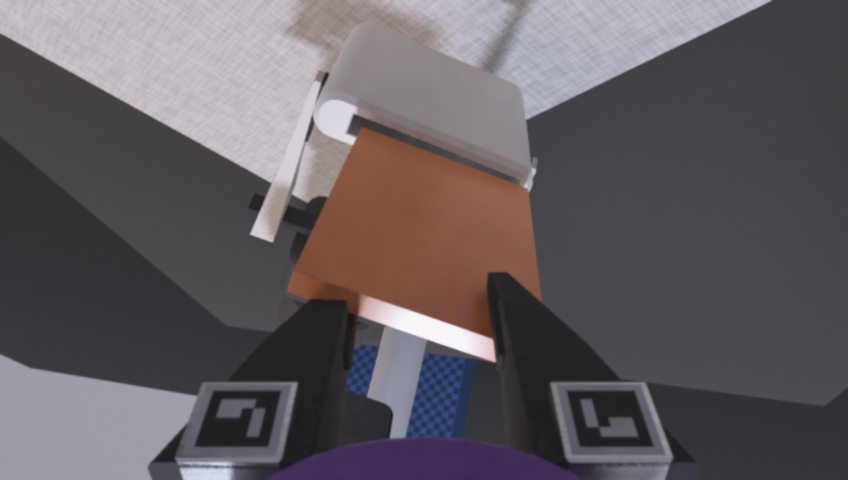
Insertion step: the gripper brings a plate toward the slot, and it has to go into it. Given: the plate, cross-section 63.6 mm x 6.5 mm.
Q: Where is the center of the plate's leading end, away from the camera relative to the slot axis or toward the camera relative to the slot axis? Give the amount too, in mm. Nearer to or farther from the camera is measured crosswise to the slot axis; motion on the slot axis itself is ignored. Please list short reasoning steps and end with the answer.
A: Leading end at (442, 165), slot at (435, 157)
Gap along the axis ≈ 2.4 mm
Pushed straight in, it lands at (443, 162)
Its miss has a component of 4.2 px away from the camera
Scale that way ≈ 2.43 px/mm
Offset = 4.2 / 2.43 = 1.7 mm
So: 1.7 mm away
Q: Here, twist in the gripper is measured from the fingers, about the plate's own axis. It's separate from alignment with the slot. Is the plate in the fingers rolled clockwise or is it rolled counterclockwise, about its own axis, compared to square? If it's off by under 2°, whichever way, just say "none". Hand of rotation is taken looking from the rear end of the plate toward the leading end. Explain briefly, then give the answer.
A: Across its leading end, its midline runs from (358, 134) to (524, 195)
Square in the fingers, that would run from (355, 162) to (531, 168)
So it's rolled about 20° clockwise
So: clockwise
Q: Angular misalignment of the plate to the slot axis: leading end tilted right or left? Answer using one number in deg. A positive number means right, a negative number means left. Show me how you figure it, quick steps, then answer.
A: Leading end at (442, 165)
50 mm back along its center line: (432, 233)
If it were straight, that would be at (434, 248)
The difference has a component of 3.5 px left
At about 3.37 px/mm, that's 3.5 / 3.37 = 1.0 mm
Its rear end leans asin(1.0 / 50) = 1° that way, so its leading end points right
So: 1
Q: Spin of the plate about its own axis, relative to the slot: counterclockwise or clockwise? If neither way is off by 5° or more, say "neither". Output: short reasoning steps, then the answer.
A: Across its leading end, its midline runs from (358, 134) to (524, 195)
Matched to the slot, that would run from (360, 131) to (522, 199)
So it's rolled about 3° counterclockwise
So: neither
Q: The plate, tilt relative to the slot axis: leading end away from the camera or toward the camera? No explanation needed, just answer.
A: away
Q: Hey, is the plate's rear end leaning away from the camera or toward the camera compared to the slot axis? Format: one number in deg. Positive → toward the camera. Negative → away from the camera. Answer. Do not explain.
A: 6
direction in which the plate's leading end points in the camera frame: [0.08, -0.50, 0.86]
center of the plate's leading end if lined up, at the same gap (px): (434, 160)
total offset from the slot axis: 3.5 mm
